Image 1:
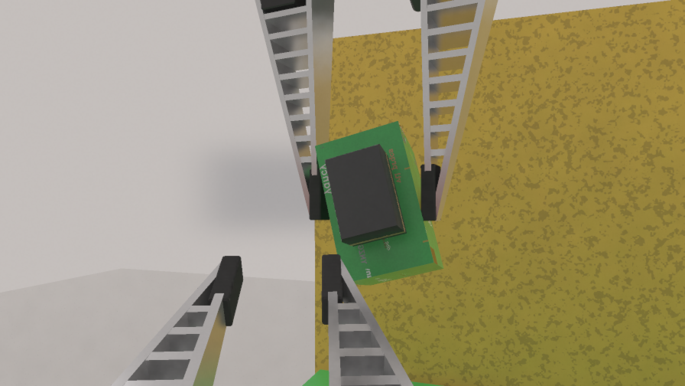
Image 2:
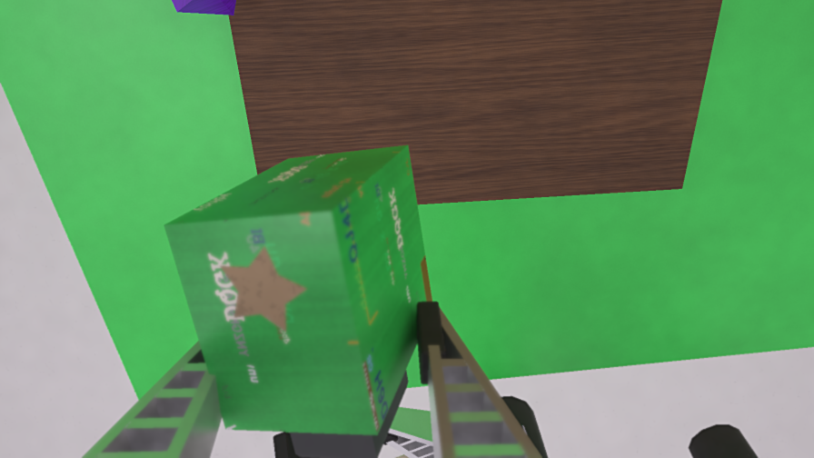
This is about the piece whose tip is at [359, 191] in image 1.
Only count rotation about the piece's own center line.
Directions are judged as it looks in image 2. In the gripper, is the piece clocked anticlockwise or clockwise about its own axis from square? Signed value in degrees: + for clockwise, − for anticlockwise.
+16
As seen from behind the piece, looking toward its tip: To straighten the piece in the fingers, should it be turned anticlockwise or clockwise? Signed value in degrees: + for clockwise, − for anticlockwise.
-16
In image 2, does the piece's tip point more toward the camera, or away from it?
Away
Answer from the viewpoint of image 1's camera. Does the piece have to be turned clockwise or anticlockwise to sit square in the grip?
Clockwise
